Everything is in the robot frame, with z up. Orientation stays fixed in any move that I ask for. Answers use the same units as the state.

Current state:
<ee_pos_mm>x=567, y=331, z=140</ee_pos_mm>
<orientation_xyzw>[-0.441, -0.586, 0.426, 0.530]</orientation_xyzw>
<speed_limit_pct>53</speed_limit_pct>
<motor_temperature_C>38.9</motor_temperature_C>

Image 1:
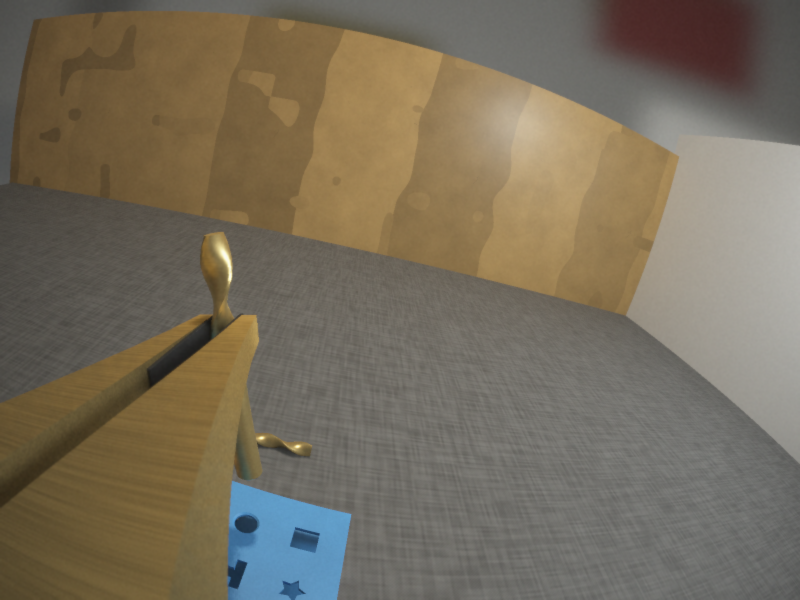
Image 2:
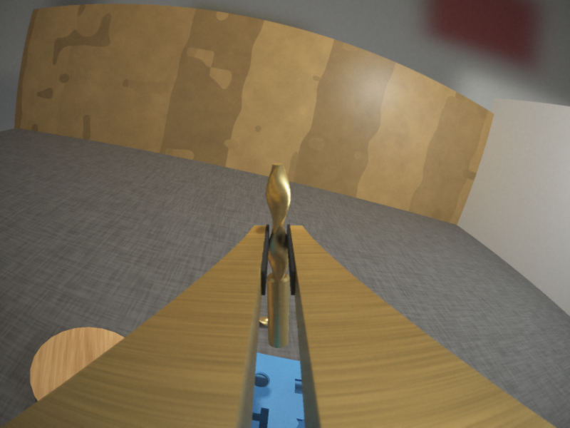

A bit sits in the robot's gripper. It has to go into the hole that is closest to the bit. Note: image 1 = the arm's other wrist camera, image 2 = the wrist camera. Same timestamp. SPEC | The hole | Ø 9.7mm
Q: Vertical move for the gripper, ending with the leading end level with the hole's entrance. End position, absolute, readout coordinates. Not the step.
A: x=567, y=331, z=105
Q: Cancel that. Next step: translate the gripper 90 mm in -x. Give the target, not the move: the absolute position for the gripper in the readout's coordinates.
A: x=477, y=331, z=140
